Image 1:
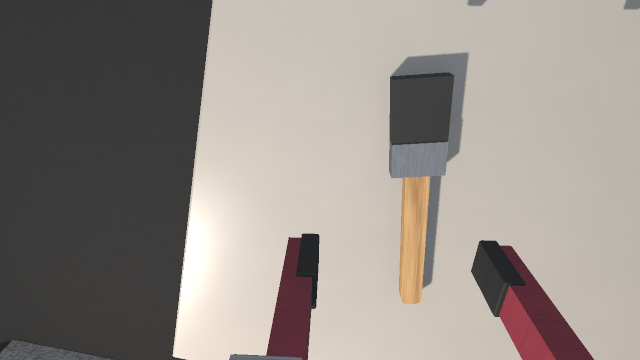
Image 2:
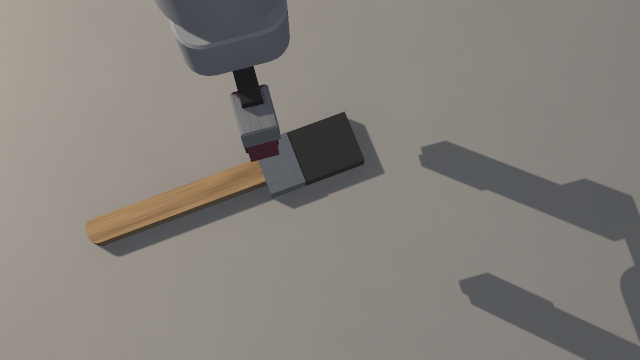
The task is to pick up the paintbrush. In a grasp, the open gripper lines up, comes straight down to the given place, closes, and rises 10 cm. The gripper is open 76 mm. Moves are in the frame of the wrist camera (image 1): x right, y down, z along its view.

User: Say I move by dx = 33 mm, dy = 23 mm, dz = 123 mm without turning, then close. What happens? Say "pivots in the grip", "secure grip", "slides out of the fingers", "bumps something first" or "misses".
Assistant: secure grip

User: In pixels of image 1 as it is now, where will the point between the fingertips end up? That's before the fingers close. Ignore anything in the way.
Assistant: [404, 249]

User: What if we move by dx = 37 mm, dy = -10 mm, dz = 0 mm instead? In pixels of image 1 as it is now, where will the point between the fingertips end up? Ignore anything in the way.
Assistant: [471, 232]

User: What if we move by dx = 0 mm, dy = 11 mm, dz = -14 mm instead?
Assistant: [403, 283]
